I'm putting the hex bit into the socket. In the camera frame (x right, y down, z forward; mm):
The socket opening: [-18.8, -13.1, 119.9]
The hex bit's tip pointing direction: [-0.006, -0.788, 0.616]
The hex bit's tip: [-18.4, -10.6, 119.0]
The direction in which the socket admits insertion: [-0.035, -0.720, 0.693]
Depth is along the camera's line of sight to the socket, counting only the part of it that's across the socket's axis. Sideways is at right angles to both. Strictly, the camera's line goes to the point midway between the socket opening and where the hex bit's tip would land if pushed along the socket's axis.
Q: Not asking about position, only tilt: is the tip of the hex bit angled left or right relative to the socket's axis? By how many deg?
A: 0°
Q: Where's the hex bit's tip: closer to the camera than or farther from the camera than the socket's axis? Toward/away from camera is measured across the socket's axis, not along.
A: Farther
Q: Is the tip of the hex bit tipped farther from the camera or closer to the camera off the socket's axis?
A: Closer
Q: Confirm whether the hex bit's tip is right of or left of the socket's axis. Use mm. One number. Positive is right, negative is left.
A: +0.5
